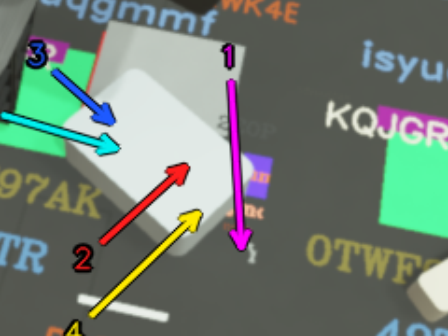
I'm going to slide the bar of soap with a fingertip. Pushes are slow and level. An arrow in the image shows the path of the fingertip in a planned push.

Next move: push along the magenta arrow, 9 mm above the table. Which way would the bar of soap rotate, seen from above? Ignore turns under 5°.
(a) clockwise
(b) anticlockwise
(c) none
a
